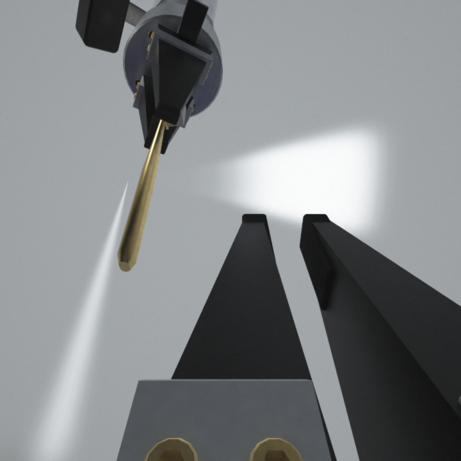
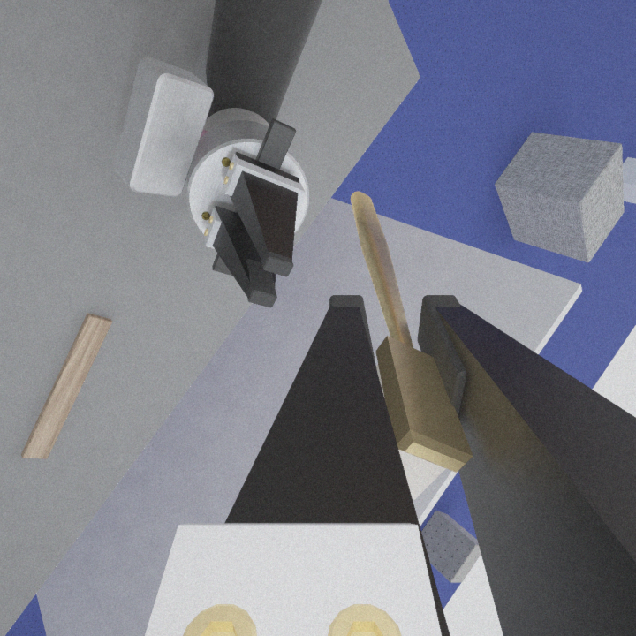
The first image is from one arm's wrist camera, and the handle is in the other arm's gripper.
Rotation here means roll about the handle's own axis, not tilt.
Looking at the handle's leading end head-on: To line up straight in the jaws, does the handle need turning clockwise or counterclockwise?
clockwise
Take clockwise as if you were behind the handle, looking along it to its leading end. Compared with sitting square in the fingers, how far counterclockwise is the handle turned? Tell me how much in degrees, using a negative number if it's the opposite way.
-28.3
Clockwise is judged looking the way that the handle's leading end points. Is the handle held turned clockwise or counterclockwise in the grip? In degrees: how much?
clockwise, 28.3°
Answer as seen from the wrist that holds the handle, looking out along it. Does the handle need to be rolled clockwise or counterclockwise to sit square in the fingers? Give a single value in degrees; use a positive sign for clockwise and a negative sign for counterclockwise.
-28.3
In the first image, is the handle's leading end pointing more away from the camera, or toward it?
toward
